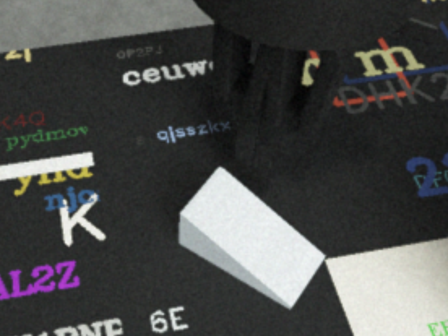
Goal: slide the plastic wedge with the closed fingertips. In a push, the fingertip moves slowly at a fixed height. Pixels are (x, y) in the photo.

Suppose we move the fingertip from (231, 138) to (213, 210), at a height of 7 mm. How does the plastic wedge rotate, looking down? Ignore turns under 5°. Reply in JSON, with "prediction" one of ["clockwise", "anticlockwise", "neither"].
{"prediction": "anticlockwise"}
